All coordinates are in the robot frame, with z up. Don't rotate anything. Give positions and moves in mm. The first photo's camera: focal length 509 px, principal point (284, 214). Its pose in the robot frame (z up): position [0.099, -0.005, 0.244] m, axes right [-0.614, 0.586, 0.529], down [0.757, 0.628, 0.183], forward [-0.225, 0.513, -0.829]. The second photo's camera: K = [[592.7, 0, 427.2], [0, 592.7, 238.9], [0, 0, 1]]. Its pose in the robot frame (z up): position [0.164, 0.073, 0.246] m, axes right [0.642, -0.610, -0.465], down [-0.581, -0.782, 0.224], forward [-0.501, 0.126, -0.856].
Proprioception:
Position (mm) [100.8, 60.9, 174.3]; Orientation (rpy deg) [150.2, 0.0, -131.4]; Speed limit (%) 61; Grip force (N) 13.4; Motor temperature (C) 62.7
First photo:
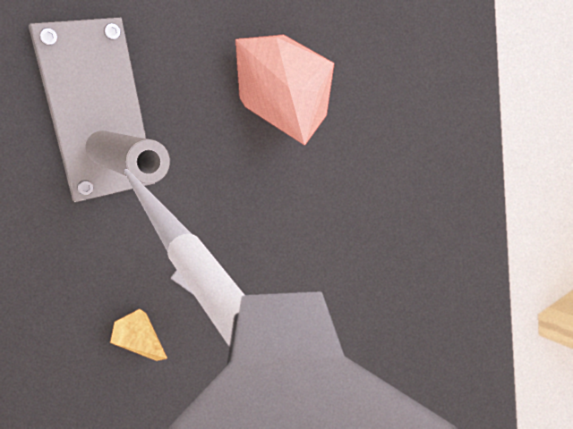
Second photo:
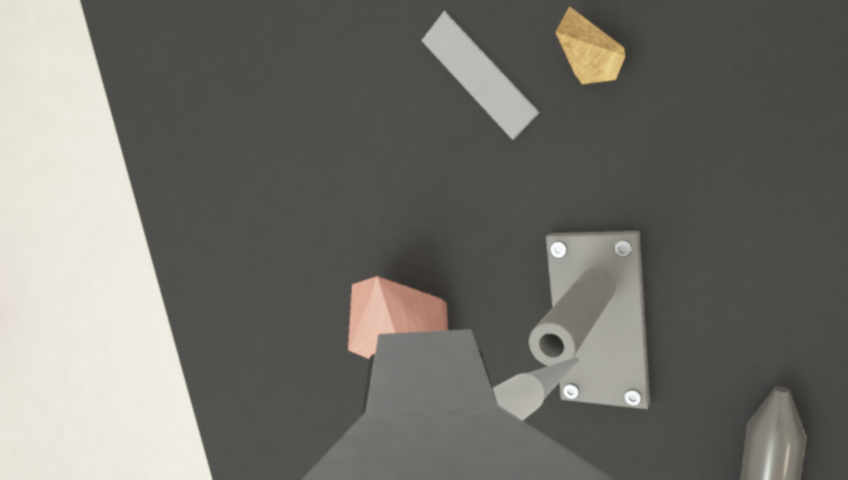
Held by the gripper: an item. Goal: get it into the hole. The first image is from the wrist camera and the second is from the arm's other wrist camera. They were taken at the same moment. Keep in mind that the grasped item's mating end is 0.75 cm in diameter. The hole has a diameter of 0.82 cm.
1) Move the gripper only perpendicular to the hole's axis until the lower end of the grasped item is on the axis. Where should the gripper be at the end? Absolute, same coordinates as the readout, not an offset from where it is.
[92.5, 66.9, 174.3]

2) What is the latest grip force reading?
13.4 N

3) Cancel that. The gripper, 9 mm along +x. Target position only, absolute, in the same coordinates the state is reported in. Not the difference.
[109.8, 60.9, 174.3]
